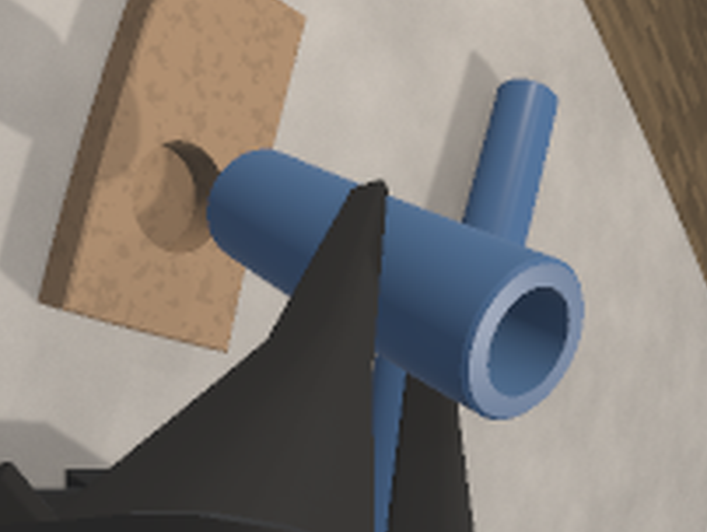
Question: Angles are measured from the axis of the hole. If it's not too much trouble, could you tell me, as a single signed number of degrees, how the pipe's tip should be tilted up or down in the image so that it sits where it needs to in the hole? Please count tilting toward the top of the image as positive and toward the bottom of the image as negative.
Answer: -14°
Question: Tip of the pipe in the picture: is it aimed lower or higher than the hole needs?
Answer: higher
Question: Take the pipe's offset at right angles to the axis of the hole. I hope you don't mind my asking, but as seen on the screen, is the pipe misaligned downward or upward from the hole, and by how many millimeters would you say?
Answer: Downward, 2 mm
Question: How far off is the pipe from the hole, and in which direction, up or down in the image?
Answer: 2 mm down
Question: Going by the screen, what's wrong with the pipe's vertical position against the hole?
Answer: It's low
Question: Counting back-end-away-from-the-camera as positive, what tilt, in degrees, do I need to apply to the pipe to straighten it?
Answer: 10 degrees
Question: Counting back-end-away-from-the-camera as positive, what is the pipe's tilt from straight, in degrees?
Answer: -10 degrees
